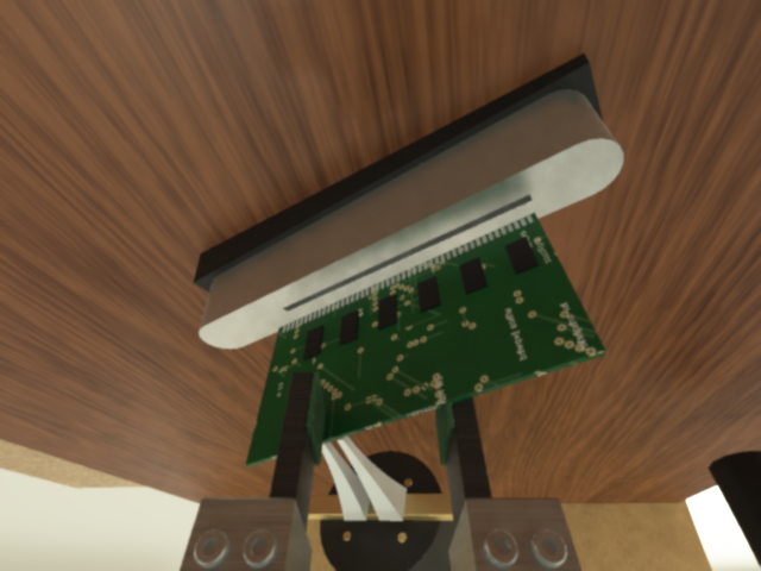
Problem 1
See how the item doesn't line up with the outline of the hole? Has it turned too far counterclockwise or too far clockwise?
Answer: clockwise
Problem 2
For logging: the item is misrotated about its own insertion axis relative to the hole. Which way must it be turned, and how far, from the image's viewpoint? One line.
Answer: counterclockwise 2 degrees
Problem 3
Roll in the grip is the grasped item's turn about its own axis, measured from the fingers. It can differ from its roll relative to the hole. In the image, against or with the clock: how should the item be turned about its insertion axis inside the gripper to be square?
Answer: with the clock
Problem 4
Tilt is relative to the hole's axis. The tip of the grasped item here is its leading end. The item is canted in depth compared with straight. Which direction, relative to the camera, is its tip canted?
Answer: Away from the camera
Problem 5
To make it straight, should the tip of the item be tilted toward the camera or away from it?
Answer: The tip should be tilted 10° toward the camera.
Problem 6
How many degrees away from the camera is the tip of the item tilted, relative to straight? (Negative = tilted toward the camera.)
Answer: 10°
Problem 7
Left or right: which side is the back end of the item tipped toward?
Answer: Left
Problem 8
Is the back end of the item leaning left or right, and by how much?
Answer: Left, 2°
